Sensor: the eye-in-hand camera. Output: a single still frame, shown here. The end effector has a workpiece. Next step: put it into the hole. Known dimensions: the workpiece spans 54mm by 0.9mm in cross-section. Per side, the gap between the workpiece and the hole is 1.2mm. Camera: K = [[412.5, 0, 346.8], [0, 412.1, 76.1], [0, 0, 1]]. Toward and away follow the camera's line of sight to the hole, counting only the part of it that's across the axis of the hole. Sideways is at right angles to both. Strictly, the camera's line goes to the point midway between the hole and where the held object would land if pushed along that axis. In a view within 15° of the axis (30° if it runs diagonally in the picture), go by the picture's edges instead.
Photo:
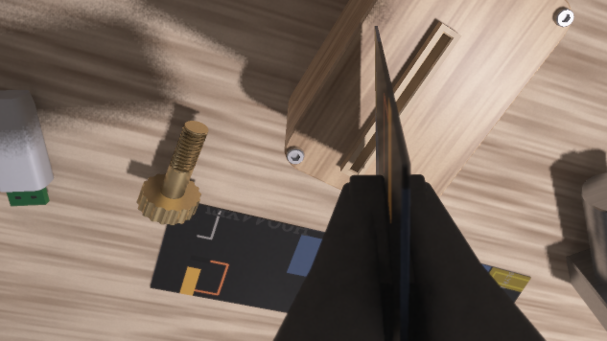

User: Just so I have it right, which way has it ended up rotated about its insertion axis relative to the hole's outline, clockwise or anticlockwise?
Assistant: Anticlockwise

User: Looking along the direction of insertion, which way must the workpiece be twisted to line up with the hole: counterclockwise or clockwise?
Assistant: clockwise

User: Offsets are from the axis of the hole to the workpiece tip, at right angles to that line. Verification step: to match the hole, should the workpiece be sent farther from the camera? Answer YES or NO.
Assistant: YES

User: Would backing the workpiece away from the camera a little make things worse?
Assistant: No

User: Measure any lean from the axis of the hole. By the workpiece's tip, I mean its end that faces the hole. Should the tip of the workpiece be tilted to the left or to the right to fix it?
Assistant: The tip should be tilted to the left.

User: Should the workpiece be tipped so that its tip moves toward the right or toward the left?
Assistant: Its tip should move toward the left.

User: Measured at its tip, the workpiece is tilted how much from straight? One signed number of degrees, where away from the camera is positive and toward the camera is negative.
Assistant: +6°
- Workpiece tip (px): (376, 110)
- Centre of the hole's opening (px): (398, 106)
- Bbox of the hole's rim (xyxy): [349, 33, 451, 173]
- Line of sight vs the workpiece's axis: 21 deg
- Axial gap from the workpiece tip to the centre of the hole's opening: 5.7 mm
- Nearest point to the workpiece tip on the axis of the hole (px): (402, 114)
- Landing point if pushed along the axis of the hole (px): (373, 103)
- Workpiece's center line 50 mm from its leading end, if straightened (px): (417, 211)
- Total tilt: 8 deg
